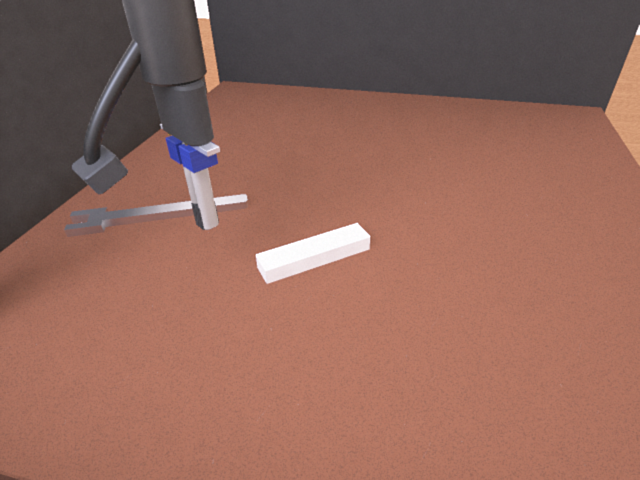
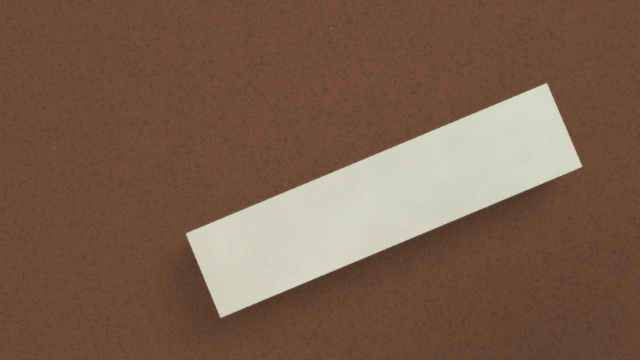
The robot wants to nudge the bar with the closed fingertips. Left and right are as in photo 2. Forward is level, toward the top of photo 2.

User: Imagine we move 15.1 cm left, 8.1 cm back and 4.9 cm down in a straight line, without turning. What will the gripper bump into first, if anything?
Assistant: Nothing
